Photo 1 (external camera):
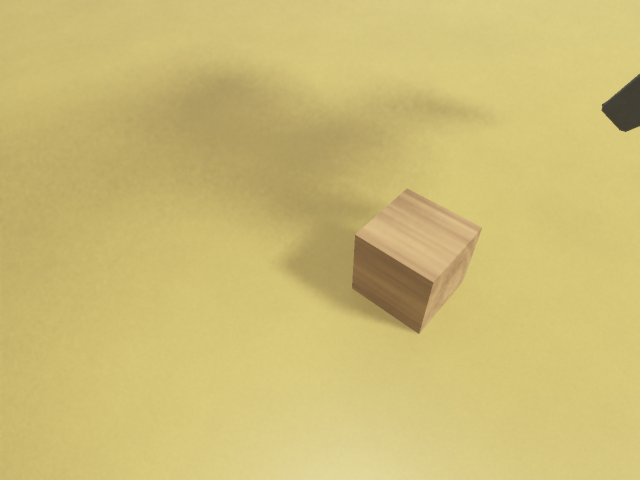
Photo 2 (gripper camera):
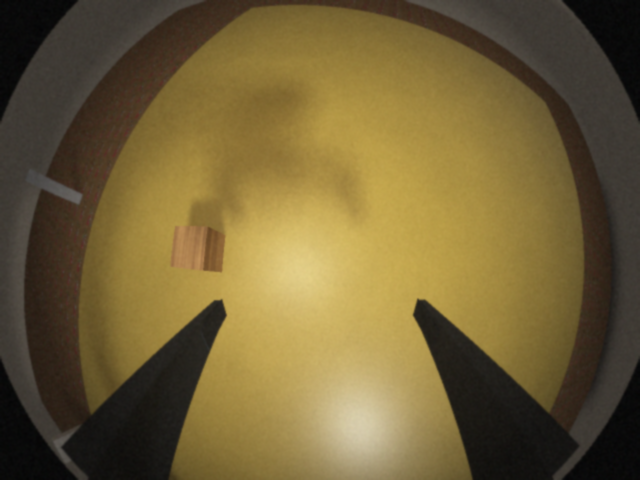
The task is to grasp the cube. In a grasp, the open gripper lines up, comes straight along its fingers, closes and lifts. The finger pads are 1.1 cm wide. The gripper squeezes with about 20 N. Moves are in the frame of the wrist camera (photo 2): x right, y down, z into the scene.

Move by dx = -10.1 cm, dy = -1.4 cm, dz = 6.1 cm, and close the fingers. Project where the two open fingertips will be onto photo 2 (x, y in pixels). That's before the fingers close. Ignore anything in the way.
(160, 262) and (252, 266)

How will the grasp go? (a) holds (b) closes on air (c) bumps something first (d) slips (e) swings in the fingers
a
